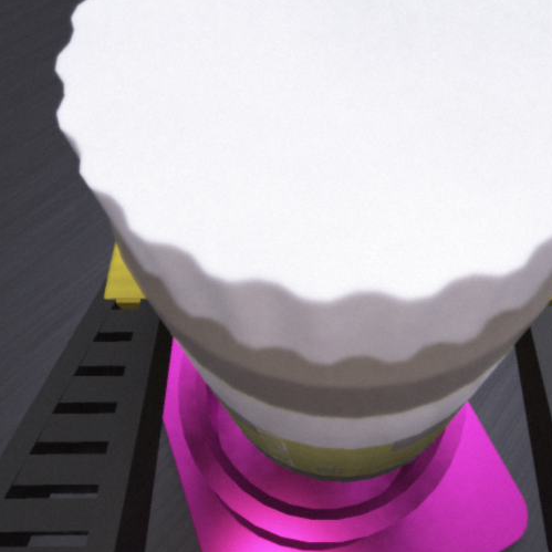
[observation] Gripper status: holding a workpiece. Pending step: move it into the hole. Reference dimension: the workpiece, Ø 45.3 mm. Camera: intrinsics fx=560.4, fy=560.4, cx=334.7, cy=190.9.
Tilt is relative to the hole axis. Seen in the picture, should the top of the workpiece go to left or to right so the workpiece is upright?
right

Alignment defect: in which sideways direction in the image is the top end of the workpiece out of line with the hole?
Left

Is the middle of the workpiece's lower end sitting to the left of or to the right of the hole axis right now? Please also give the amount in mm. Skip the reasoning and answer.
1.7 mm right

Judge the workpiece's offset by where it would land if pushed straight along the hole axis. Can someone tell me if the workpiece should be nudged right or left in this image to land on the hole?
It should be nudged left.

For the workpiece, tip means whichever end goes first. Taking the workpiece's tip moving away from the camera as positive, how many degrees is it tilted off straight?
3°

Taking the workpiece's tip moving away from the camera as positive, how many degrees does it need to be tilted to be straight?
-3°

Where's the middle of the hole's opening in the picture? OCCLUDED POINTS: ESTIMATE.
(325, 373)

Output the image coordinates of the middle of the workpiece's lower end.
(341, 348)

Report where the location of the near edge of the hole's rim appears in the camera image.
(289, 502)

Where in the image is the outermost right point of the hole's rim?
(439, 407)

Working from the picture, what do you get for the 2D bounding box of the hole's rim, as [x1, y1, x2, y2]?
[206, 268, 440, 507]

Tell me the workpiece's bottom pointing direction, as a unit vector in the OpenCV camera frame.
[0.00, 0.55, 0.83]

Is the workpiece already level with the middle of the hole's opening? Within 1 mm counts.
No

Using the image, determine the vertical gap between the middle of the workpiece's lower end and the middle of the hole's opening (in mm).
15.0

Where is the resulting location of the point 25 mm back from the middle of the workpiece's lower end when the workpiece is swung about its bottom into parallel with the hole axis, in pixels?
(357, 292)

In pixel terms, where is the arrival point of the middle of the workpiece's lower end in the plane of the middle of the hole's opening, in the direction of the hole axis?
(334, 372)
